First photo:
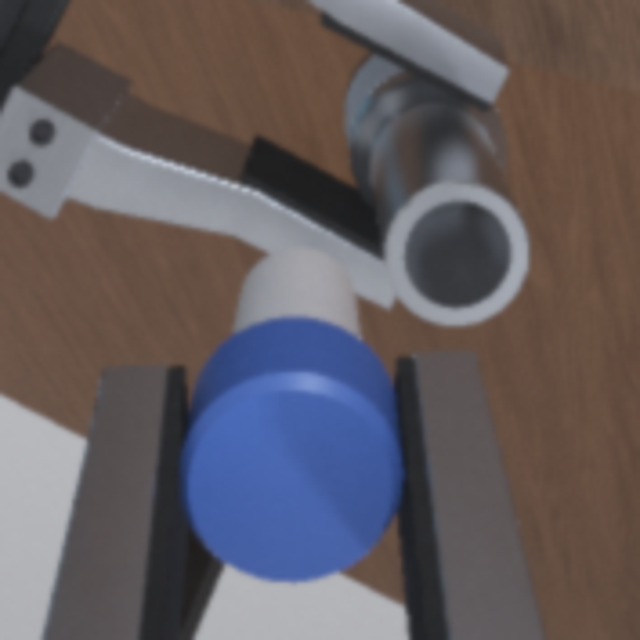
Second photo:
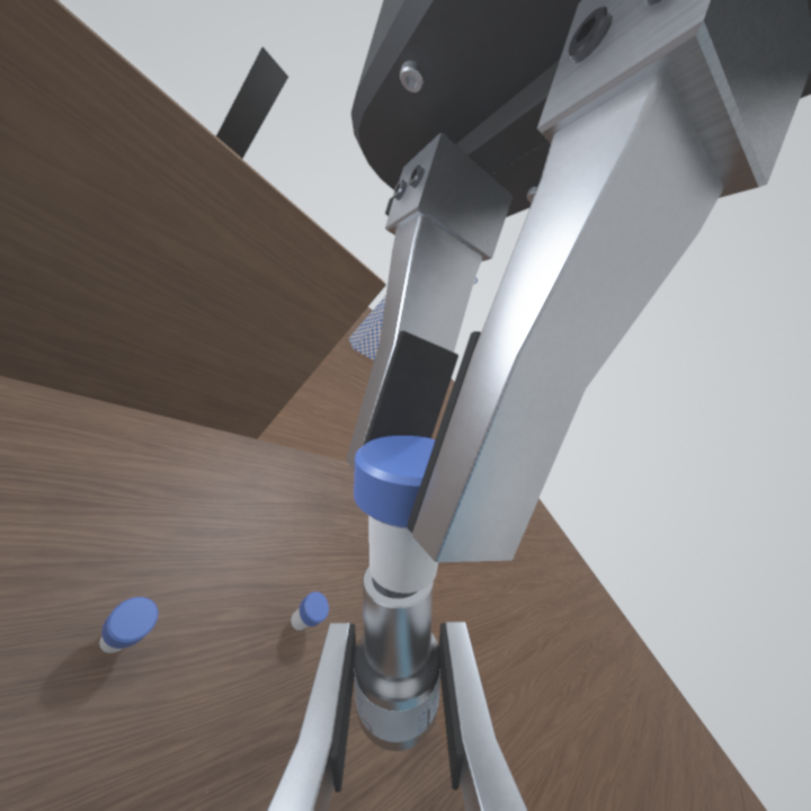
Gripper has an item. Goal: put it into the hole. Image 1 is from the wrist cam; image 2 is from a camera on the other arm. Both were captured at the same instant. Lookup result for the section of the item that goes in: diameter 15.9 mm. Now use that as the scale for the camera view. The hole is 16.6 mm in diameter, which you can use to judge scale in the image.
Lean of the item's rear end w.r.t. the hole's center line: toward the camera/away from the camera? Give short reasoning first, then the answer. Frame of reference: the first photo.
Tip at (297,302)
20 mm back along its center line: (292,437)
If it were straight, that would be at (300,427)
The difference has a component of 8.9 px away from the camera
At about 9.43 px/mm, that's 8.9 / 9.43 = 0.9 mm
Its rear end leans asin(0.9 / 20) = 3° that way, so its tip points toward the camera
Answer: away
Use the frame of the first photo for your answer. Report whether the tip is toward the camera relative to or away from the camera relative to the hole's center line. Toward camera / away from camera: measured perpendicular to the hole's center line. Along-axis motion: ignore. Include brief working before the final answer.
The first photo: tip at (297,302), hole at (458,254)
The second photo: tip at (403,565), hole at (398,577)
Let g be the gap along the axis, d the offset away from the first photo's camera, and s the offset to the right in the first photo
s ≈ -22.6 mm
In the first photo it looks -0.2 mm out along the axis: 0.54 g + 0.84 d + 0.1 s = -0.2
In the second photo it looks 1.1 mm across the axis (right is positive): 0.81 d - 0.59 s = 1.1
Solving: g = 27.3 mm, d = -15.1 mm
Answer: toward
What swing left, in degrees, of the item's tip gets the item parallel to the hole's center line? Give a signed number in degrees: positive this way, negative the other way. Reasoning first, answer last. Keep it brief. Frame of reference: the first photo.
Tip at (297,302)
20 mm back along its center line: (292,437)
If it were straight, that would be at (300,427)
The difference has a component of 9.4 px left
At about 9.67 px/mm, that's 9.4 / 9.67 = 1.0 mm
Its rear end leans asin(1.0 / 20) = 3° that way, so its tip points right
Answer: 3
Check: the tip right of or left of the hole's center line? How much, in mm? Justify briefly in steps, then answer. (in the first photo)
Tip at (297,302), hole at (458,254)
Gap along the axis ≈ 27.4 mm
Pushed straight in, it lands at (295,185)
Its miss has a component of 149.4 px left
Scale that way ≈ 6.6 px/mm
Offset = 149.4 / 6.6 = 22.6 mm
Answer: left, 22.6 mm
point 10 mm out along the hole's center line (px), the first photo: (470,296)
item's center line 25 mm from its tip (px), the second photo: (412,457)
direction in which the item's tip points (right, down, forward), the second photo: [-0.08, 0.97, 0.24]
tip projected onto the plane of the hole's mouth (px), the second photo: (402,665)
